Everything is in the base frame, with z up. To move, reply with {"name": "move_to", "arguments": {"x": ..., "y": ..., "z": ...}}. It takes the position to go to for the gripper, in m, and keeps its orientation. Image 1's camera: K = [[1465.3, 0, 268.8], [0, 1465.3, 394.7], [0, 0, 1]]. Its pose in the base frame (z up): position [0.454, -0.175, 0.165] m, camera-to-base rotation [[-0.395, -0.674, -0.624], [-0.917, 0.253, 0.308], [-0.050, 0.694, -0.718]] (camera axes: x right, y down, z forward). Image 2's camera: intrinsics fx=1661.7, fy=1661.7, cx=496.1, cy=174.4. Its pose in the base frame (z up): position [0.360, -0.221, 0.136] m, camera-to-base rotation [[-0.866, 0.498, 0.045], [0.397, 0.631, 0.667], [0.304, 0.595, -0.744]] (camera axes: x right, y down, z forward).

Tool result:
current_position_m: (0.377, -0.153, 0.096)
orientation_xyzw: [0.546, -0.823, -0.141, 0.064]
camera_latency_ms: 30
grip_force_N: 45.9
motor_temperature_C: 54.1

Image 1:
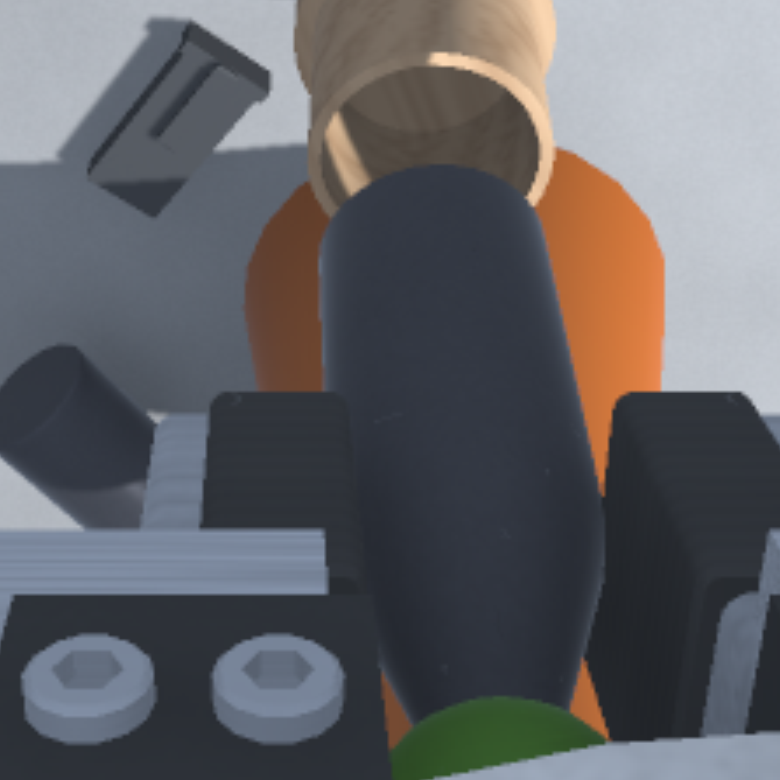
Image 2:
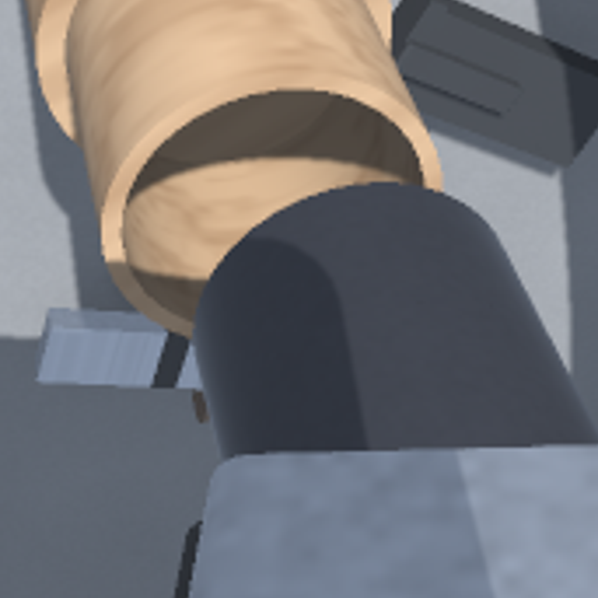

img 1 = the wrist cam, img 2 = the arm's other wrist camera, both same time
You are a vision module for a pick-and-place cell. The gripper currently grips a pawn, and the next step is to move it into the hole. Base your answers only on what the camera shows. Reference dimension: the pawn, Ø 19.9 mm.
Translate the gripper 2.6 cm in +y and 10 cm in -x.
{"name": "move_to", "arguments": {"x": 0.277, "y": -0.127, "z": 0.096}}
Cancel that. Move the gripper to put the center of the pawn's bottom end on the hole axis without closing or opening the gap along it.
{"name": "move_to", "arguments": {"x": 0.379, "y": -0.154, "z": 0.096}}
